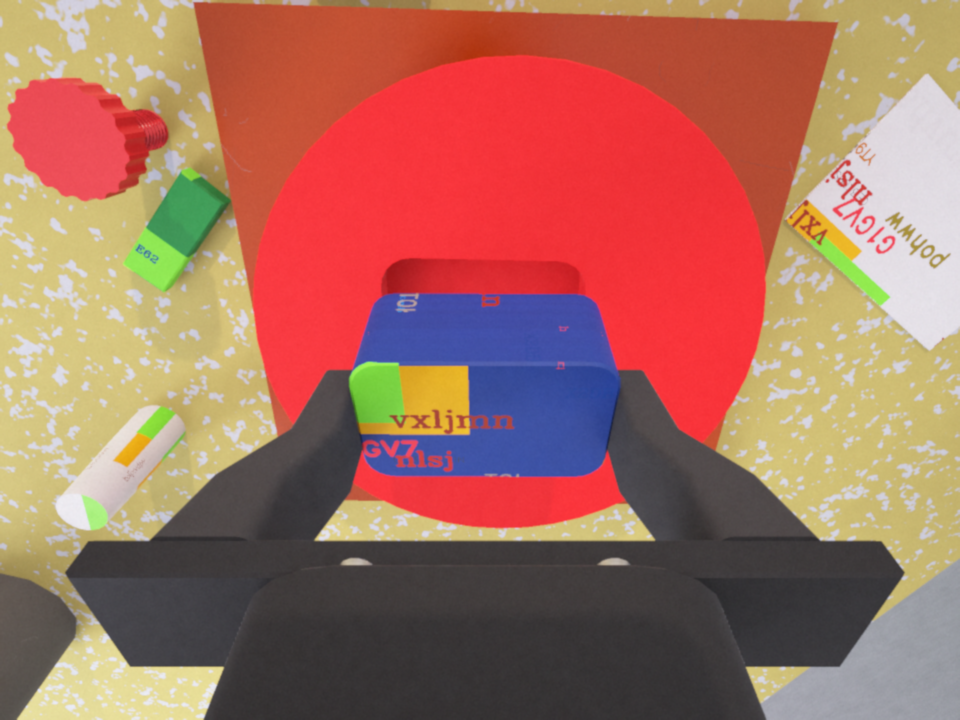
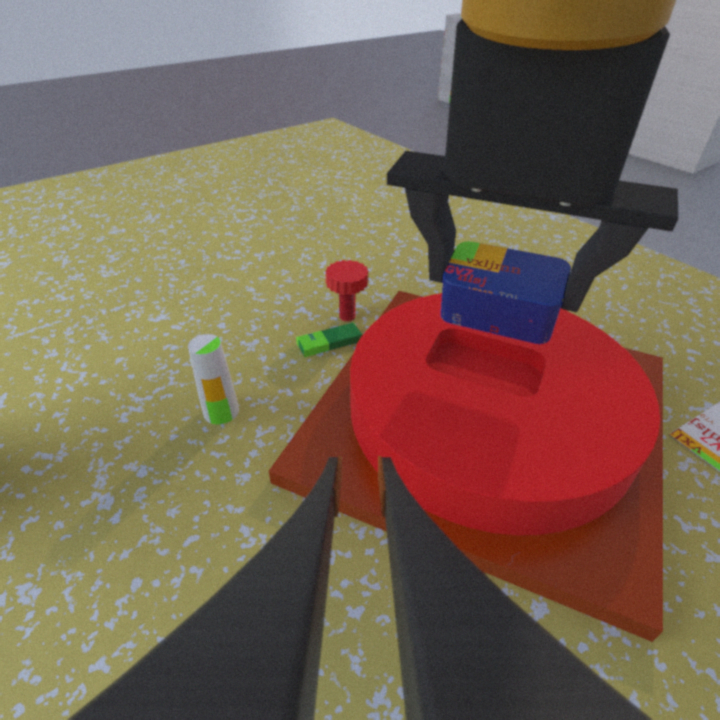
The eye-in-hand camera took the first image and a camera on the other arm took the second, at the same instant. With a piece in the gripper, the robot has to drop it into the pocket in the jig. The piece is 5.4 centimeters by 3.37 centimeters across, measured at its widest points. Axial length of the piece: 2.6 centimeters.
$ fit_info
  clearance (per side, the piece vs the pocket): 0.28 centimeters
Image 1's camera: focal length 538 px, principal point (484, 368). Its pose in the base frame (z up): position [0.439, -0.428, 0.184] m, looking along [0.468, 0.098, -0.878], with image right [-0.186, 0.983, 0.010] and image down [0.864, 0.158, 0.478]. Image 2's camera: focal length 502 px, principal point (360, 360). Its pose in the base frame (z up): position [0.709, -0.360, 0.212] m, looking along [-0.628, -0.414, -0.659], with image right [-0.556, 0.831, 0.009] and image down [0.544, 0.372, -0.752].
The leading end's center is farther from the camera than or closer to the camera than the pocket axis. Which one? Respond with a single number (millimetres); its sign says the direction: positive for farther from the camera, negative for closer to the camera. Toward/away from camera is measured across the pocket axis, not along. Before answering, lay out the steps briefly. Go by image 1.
Image 1: leading end at (485, 351), pocket at (482, 323)
Image 2: leading end at (498, 310), pocket at (485, 359)
Let g be the gap along the axis, d the offset away from image 1's camera, and s the offset to the right in image 1
s ≈ 0.5 mm
In image 1 it looks 6.9 mm out along the axis: 0.4 g + 0.91 d = 6.9
In image 2 it looks 25.4 mm out along the axis: 0.77 g - 0.64 d - 0.04 s = 25.4
Solving: g = 28.8 mm, d = -5.1 mm
Answer: -5.1
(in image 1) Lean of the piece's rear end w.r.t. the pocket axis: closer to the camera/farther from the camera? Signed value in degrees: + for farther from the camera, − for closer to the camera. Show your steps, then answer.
Leading end at (485, 351)
20 mm back along its center line: (484, 405)
If it were straight, that would be at (486, 392)
The difference has a component of 13.7 px farther from the camera
At about 3.9 px/mm, that's 13.7 / 3.9 = 3.5 mm
Its rear end leans asin(3.5 / 20) = 10° that way, so its leading end points closer to the camera
Answer: 10
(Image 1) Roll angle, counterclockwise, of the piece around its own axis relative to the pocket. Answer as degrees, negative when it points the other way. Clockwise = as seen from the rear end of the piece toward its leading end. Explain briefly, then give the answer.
Across its leading end, its midline runs from (379, 350) to (591, 351)
Matched to the pocket, that would run from (378, 348) to (591, 353)
So it's rolled about 1° counterclockwise
Answer: 1
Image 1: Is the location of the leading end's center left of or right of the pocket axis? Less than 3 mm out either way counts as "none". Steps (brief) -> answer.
Leading end at (485, 351), pocket at (482, 323)
Gap along the axis ≈ 28.7 mm
Pushed straight in, it lands at (484, 307)
Its miss has a component of 1.7 px right
Scale that way ≈ 3.36 px/mm
Offset = 1.7 / 3.36 = 0.5 mm
Answer: none
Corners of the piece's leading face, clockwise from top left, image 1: (370, 294), (600, 295), (583, 400), (386, 399)
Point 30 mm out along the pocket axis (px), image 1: (483, 371)
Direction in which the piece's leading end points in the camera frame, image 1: [0.00, -0.63, 0.78]
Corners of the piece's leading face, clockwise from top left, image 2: (456, 279), (558, 301), (547, 346), (438, 320)
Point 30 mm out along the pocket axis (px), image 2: (496, 314)
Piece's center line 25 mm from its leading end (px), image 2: (506, 272)
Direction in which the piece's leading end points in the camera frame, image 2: [0.07, 0.64, 0.77]
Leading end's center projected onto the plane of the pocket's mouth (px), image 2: (488, 354)
